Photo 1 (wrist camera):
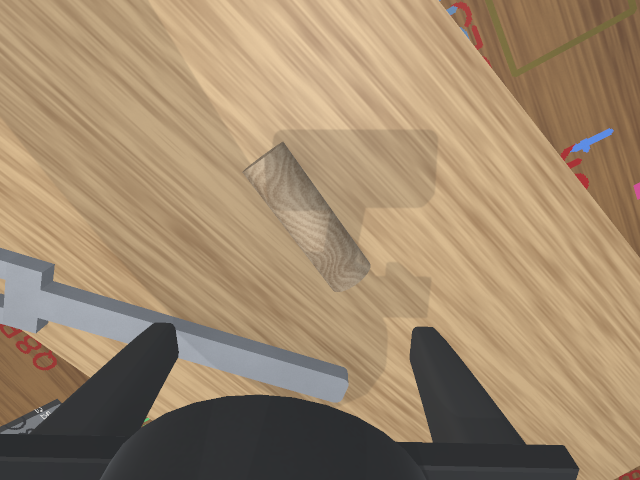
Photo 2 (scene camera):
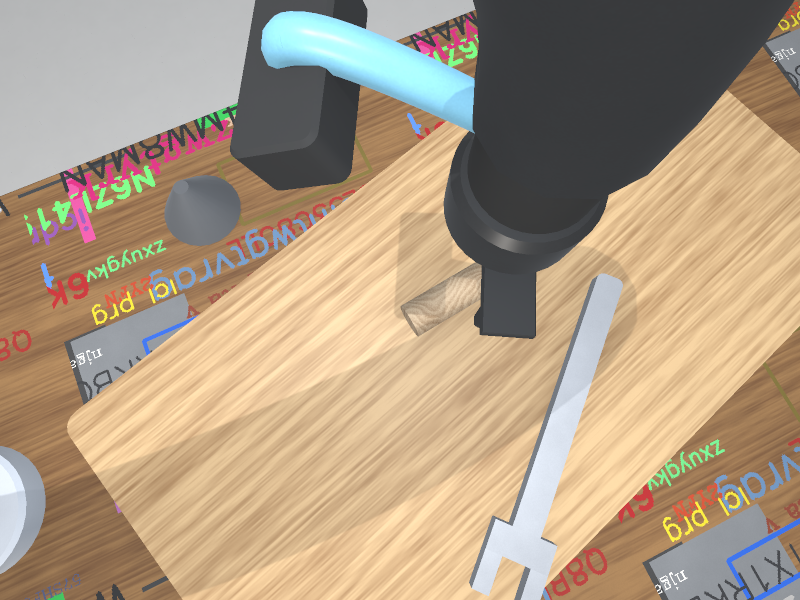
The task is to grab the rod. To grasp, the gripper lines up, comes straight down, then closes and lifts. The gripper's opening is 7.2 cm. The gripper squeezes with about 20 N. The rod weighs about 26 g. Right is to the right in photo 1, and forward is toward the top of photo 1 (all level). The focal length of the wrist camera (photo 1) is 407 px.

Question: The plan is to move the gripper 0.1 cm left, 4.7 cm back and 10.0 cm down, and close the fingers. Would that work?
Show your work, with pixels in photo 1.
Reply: Open fingertips: (245, 305) and (369, 307)
Their height above the table: 1.6 cm
Way in: clear.
Between the pads: nothing. They close 0.5 cm to the side of it.
Answer: No.

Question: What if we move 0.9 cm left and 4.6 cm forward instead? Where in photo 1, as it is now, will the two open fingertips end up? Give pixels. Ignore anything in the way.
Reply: (122, 194) and (391, 196)

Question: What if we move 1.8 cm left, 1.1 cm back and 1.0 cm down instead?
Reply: (140, 349) and (350, 353)

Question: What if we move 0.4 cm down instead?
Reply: (181, 333) and (408, 336)

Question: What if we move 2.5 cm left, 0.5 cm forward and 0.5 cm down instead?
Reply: (102, 315) and (329, 319)

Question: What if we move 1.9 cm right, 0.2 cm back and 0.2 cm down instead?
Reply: (239, 342) and (470, 346)

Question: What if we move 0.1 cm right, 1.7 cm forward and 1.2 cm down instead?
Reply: (185, 274) and (410, 276)

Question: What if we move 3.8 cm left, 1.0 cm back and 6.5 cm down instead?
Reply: (148, 275) and (301, 277)

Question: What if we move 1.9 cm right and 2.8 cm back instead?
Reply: (244, 410) and (461, 414)
